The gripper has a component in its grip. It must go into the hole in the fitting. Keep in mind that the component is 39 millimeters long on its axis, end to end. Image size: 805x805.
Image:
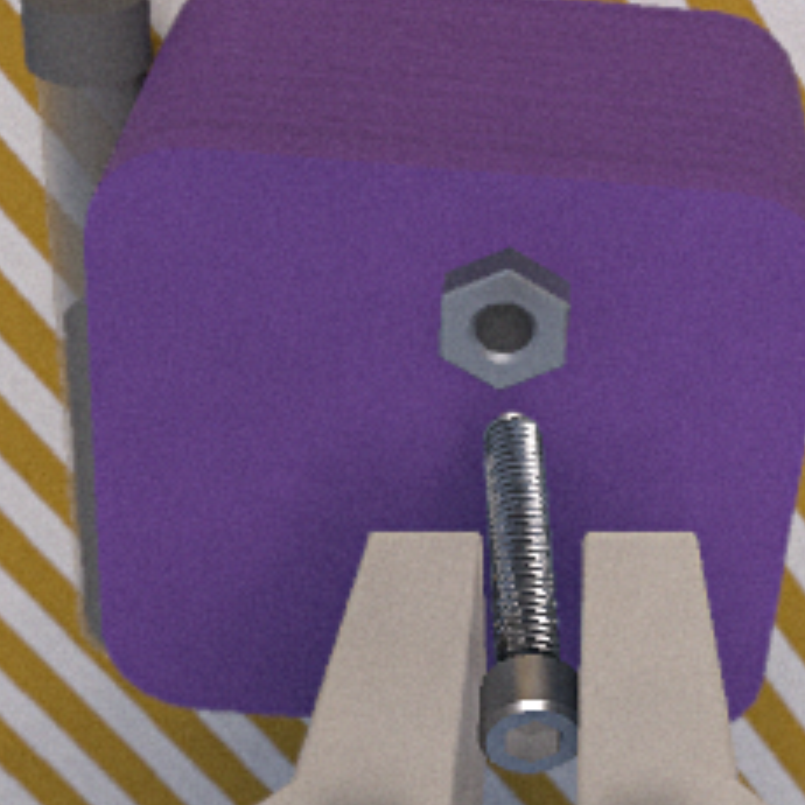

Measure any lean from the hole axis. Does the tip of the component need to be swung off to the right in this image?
Yes.

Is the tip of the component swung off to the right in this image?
No.

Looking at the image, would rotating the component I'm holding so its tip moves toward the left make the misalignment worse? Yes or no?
Yes

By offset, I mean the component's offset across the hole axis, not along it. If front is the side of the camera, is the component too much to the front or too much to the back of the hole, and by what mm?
Too much to the back, 2.6 mm.

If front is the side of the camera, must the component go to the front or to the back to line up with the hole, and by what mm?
To the front, 2.6 mm.

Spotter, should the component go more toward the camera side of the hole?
Yes

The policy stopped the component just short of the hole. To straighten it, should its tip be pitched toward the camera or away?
Its tip should be pitched away from the camera.

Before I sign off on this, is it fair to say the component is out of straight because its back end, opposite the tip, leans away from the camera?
Yes

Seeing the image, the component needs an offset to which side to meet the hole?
The left

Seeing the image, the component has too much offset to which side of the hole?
The right

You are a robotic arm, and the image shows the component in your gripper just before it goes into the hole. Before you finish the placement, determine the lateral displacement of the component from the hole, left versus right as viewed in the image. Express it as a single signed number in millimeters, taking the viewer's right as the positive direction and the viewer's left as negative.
+1.8 mm
